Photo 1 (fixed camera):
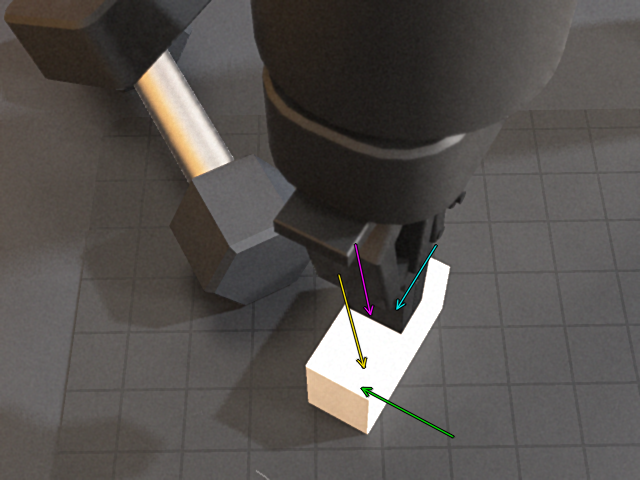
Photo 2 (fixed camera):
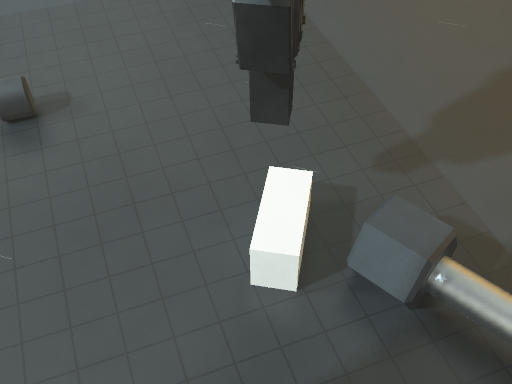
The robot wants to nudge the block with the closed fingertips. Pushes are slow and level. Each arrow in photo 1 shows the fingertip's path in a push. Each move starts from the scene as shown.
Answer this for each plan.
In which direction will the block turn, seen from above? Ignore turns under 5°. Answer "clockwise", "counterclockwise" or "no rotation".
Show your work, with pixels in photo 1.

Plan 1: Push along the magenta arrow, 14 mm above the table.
Center of mass: [378, 335]
Path: [355, 244] to [370, 314]
Looking along the push, its line passes 1 mm right of the center of mass.
The fingertip meets that side 50° from head-on, so it slides along it, and the force ends up left of the center of mass.
That turns it clockwise.
Answer: clockwise

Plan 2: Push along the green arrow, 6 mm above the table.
Center of mass: [378, 335]
Path: [452, 436] to [362, 388]
Looking along the push, its line passes 20 mm left of the center of mass.
Pushing on the left turns it clockwise.
Answer: clockwise
